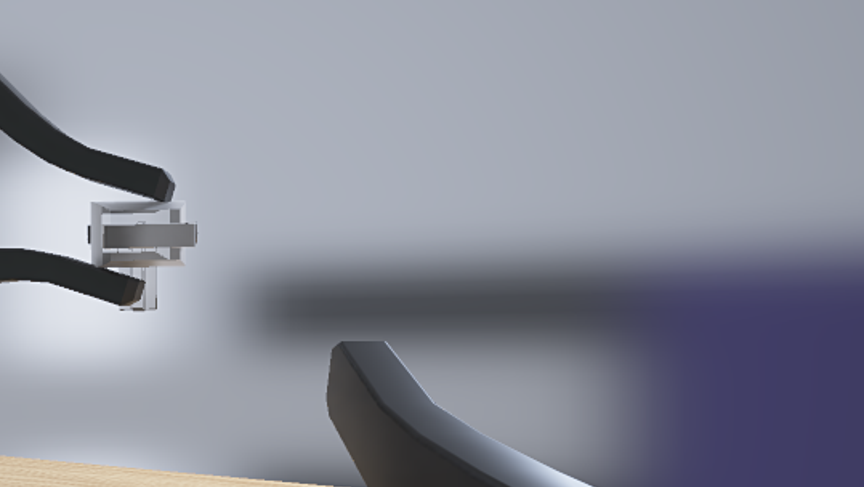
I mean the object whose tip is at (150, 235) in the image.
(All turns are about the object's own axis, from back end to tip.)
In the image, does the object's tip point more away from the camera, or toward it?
Toward
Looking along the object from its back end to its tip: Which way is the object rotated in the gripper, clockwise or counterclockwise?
Clockwise
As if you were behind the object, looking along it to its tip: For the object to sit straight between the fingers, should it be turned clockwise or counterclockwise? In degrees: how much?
17.8 deg counterclockwise
